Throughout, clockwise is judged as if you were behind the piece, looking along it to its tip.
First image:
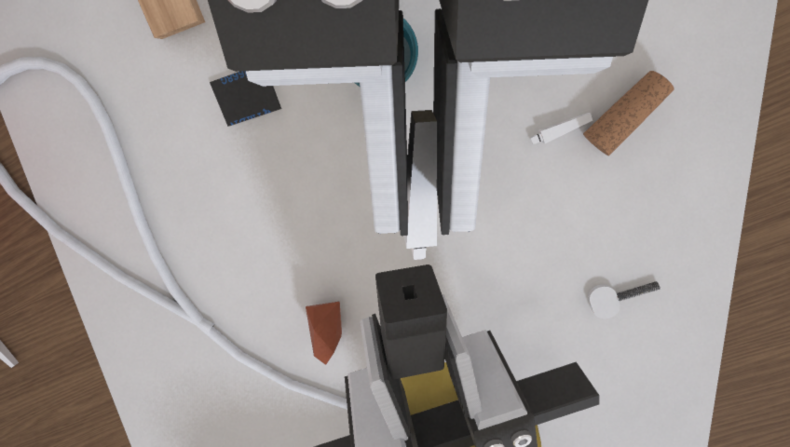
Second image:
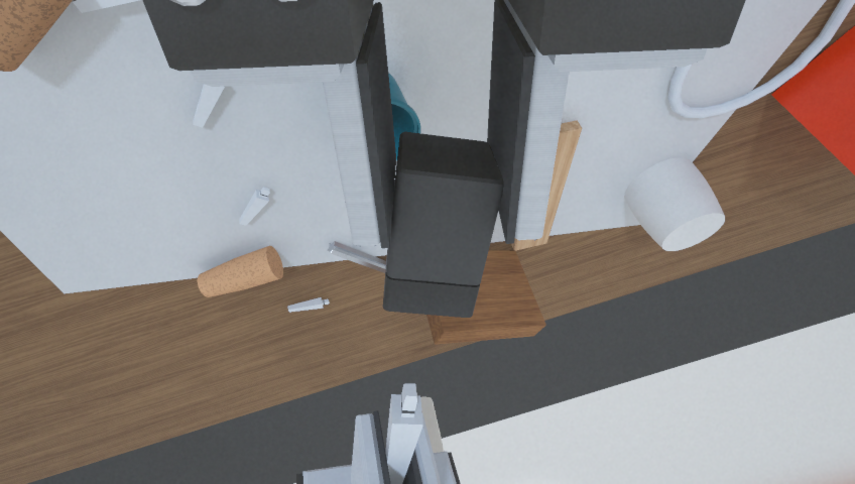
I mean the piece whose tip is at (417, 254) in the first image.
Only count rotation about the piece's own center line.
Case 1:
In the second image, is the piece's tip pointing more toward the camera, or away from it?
toward

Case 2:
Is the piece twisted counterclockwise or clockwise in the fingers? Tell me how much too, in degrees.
9° counterclockwise
